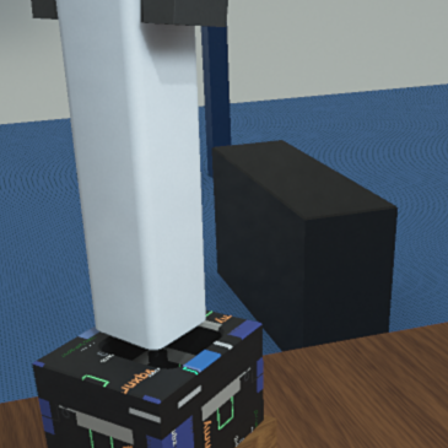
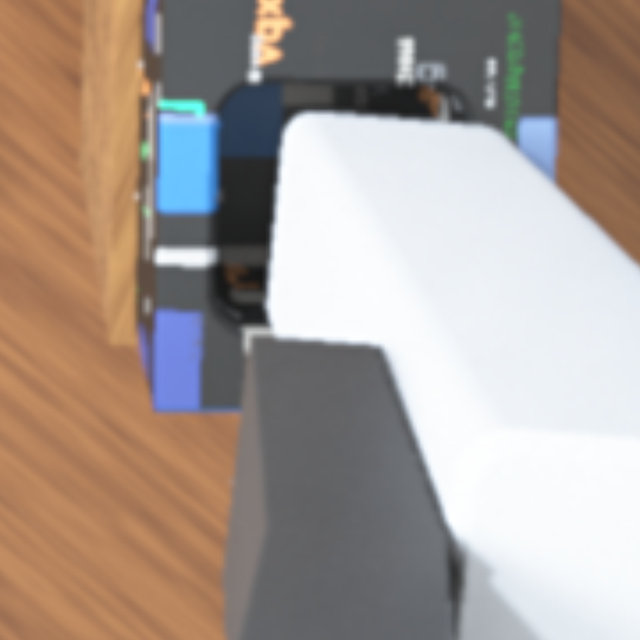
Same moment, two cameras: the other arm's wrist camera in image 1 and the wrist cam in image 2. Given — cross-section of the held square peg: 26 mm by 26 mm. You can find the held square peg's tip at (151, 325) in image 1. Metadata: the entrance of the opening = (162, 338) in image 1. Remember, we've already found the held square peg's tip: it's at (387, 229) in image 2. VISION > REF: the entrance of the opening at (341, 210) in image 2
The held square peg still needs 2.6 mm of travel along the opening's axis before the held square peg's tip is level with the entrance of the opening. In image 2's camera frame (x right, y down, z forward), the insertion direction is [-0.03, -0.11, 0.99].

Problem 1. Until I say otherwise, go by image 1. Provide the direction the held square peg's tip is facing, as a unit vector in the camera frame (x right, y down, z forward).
[0.01, 0.85, 0.52]

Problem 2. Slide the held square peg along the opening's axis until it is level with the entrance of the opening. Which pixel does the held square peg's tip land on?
(152, 333)

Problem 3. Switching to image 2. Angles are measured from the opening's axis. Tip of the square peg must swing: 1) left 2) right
1

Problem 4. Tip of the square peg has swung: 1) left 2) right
2

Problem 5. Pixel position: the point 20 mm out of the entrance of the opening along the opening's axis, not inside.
(370, 255)

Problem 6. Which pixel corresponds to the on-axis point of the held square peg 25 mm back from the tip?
(421, 283)

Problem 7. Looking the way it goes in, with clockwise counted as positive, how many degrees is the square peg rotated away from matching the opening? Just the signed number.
+4

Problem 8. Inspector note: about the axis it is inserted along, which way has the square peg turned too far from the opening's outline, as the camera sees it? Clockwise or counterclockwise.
clockwise

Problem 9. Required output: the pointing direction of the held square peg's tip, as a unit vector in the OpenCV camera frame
[0.00, -0.09, 1.00]

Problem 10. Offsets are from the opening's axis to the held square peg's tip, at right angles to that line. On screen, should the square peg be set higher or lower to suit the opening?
higher

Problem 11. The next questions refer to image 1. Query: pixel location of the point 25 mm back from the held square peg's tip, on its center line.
(145, 250)

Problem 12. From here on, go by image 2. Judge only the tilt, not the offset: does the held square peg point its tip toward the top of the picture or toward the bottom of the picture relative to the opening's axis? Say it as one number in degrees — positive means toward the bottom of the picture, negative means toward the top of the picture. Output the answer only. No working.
1

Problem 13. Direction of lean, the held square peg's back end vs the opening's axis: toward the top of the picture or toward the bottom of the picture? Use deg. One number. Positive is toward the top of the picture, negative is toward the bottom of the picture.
1

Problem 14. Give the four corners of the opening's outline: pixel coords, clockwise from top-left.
(219, 84), (471, 87), (462, 333), (213, 331)

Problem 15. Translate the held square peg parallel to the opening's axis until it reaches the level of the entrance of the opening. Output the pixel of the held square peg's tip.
(383, 223)

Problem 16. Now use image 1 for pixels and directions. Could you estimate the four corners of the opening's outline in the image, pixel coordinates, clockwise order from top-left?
(94, 347), (152, 311), (227, 330), (172, 370)
